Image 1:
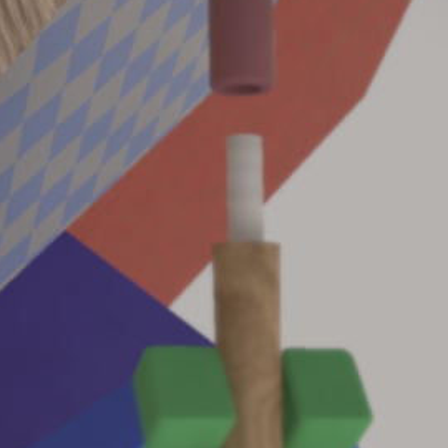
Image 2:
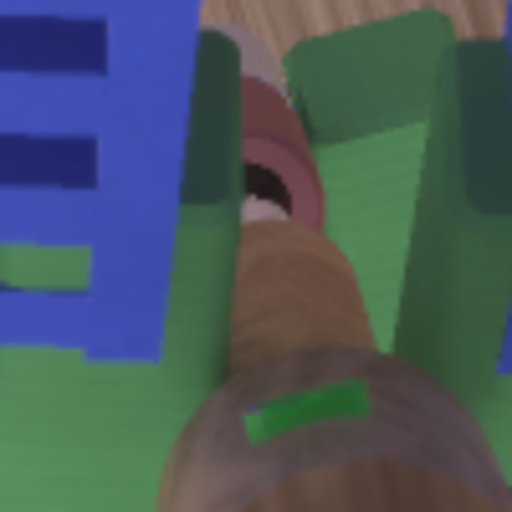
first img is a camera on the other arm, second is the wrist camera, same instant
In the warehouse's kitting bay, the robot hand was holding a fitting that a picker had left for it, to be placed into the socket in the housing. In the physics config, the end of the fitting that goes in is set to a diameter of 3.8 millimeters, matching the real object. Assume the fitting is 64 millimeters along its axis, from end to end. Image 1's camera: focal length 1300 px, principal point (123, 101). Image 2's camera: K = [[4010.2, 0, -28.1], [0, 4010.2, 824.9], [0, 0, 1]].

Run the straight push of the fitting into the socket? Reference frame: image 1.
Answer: Yes. It's lined up and straight, so guide it straight in.
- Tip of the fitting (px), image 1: (243, 137)
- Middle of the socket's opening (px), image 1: (242, 89)
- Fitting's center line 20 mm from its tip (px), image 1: (247, 324)
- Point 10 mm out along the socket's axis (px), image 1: (244, 179)
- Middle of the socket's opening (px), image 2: (243, 210)
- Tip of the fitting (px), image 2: (251, 240)
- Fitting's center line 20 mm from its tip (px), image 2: (285, 361)
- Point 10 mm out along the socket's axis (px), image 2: (258, 263)
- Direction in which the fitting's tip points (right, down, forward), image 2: [0.00, -0.36, 0.93]
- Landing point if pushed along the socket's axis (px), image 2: (243, 212)
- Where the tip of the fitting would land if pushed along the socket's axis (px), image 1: (242, 89)
